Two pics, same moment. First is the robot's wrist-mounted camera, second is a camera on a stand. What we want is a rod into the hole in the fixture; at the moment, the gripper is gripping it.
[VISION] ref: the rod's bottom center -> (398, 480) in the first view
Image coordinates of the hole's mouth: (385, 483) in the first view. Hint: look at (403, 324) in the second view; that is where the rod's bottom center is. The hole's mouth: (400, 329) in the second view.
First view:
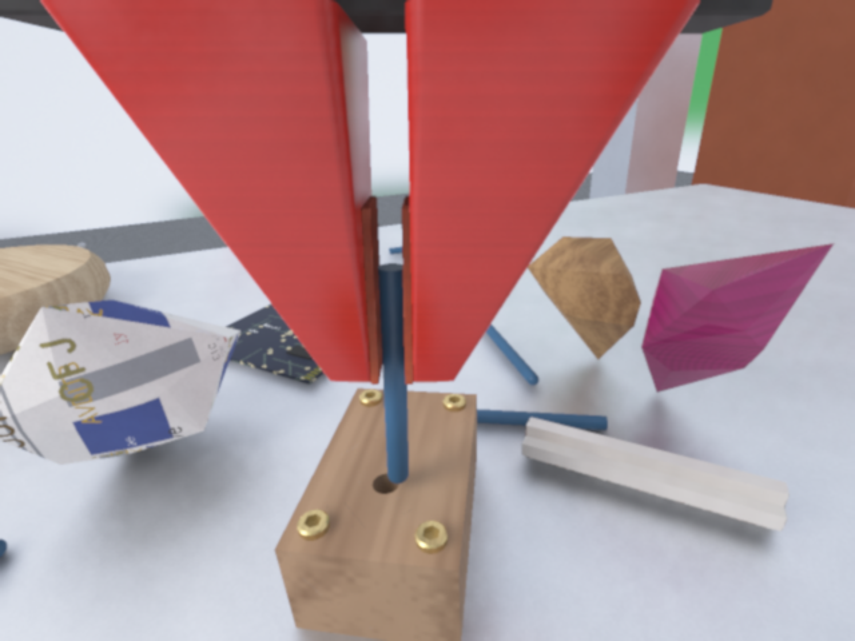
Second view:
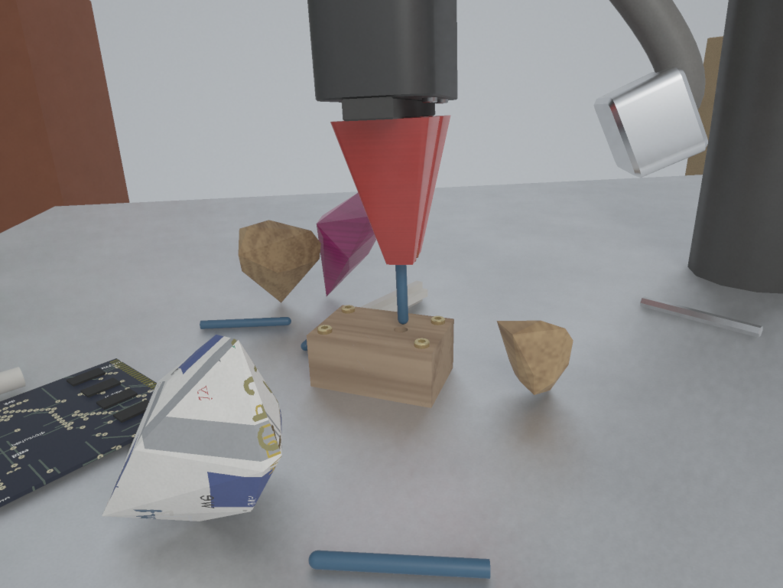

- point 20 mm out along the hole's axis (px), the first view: (377, 405)
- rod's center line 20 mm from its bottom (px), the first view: (395, 399)
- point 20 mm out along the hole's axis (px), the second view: (399, 283)
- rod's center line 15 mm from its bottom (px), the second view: (401, 289)
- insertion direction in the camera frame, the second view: [0.02, 0.94, 0.35]
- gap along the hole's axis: 1 mm
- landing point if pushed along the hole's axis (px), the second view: (403, 326)
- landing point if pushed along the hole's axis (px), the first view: (398, 485)
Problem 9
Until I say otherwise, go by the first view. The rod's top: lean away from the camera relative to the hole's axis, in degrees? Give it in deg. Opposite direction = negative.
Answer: 1
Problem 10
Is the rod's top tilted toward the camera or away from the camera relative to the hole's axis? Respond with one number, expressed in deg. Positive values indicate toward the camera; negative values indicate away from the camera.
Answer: -1
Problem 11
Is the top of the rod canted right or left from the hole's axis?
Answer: right
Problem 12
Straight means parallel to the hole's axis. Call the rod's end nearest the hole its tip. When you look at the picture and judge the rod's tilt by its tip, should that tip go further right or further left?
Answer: The tip should go further right.
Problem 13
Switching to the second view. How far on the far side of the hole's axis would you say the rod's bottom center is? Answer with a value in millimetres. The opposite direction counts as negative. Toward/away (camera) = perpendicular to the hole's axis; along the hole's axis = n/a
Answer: 3
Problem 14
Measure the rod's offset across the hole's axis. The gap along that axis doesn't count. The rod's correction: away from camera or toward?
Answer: Toward the camera.
